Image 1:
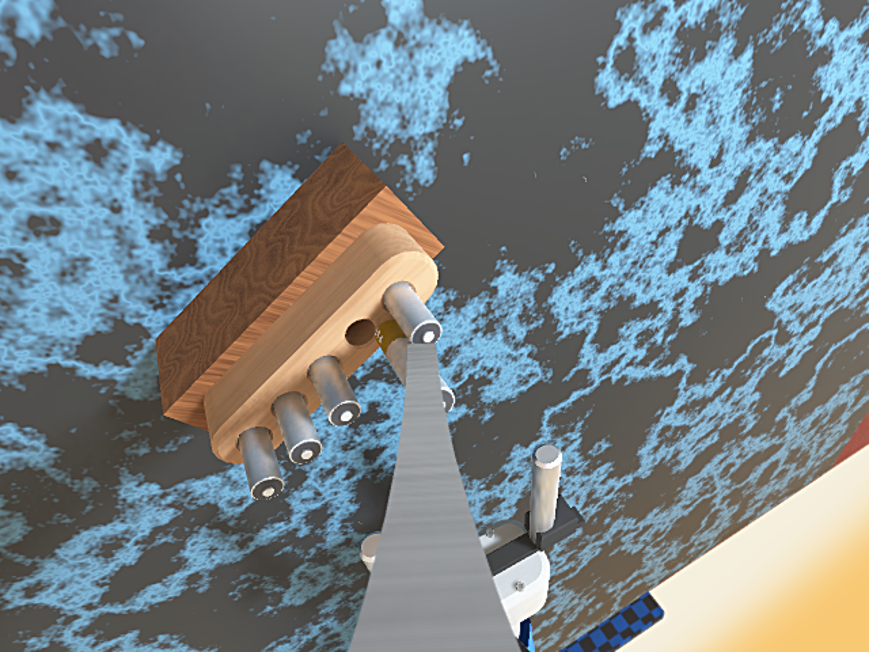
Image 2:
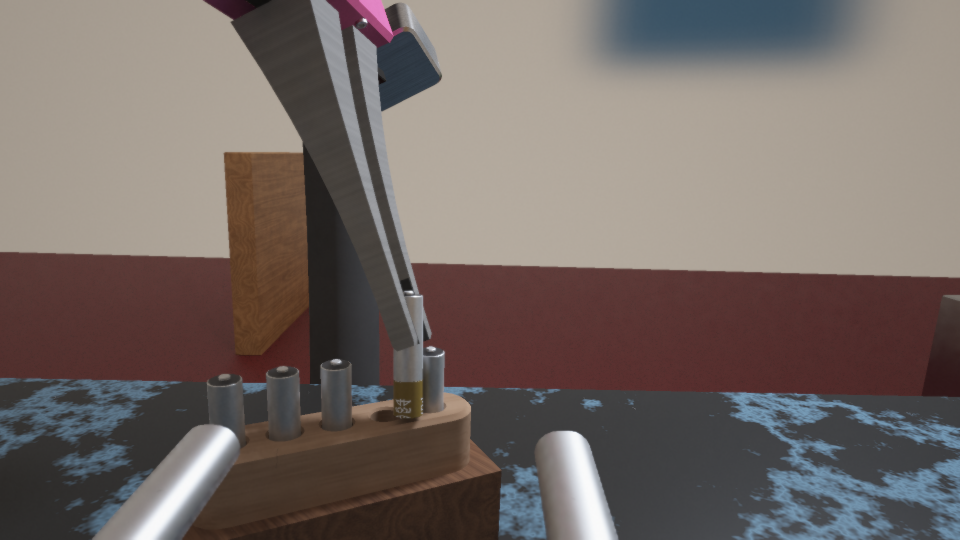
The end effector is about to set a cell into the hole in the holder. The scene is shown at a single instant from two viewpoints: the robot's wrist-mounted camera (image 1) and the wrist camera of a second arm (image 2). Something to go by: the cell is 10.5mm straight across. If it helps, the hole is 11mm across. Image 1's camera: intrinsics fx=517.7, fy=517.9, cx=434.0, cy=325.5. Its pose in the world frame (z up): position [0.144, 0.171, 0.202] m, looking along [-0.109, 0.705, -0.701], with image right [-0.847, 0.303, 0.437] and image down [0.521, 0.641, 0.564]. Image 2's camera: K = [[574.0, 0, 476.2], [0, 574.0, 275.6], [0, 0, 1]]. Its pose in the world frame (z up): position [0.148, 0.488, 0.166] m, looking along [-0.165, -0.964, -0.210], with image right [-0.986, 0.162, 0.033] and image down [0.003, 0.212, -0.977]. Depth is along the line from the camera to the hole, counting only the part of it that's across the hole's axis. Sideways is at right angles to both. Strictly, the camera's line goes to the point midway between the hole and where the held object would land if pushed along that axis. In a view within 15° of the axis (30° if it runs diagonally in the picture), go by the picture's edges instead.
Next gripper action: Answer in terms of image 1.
Tilt the cell's back end 11 degrees farther from the camera, pivoting on its tip. Move the cell 8.2 mm left and 5.0 mm closer to the camera. Then slide it straight in.
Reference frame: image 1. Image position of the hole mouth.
(361, 334)
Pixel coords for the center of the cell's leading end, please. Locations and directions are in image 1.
(389, 333)
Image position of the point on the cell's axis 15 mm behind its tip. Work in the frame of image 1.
(403, 354)
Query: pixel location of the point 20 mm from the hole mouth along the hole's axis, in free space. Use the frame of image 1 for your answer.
(383, 371)
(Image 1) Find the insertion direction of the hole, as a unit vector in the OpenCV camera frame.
[-0.44, -0.56, 0.70]
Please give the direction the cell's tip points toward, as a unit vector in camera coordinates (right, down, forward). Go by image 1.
[-0.37, -0.43, 0.82]
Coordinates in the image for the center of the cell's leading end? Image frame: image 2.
(408, 415)
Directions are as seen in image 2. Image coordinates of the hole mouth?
(385, 414)
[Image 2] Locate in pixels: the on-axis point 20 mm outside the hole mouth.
(385, 363)
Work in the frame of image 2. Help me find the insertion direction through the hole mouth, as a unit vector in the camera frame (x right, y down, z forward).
[-0.03, 0.98, 0.21]
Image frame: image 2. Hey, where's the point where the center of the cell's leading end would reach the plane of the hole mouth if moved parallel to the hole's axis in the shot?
(408, 419)
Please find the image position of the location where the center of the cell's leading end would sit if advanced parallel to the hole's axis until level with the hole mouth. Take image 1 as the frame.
(387, 330)
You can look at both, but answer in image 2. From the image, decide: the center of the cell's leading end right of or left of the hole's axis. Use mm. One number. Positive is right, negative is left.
8.4
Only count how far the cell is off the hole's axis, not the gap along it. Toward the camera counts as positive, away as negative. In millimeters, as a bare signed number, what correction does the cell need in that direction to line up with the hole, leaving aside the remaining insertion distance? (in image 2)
-4.7
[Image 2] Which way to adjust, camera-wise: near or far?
Far.
